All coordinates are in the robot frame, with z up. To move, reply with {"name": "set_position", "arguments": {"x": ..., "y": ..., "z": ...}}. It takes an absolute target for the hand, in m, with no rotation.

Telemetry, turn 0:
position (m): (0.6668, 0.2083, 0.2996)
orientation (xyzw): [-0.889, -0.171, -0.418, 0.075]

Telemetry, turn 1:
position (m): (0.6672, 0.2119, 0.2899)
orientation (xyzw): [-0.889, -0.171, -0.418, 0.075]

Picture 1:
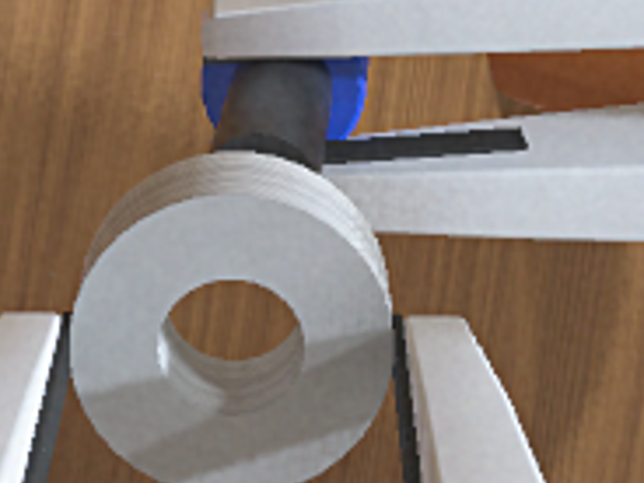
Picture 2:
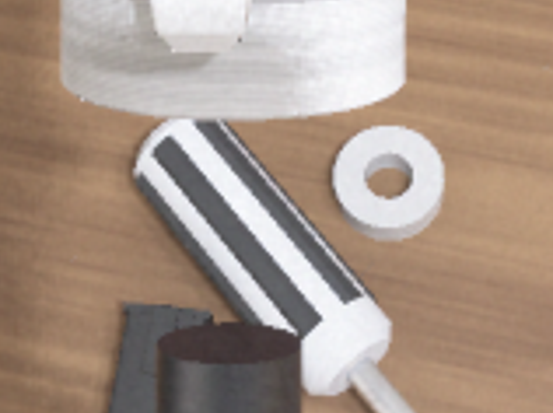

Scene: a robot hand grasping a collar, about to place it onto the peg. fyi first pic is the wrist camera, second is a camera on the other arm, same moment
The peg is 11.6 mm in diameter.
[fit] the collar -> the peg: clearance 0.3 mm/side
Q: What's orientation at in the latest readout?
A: [-0.889, -0.171, -0.418, 0.075]

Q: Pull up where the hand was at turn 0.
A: (0.6668, 0.2083, 0.2996)

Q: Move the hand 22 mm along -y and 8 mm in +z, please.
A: {"name": "set_position", "arguments": {"x": 0.6672, "y": 0.1899, "z": 0.2979}}
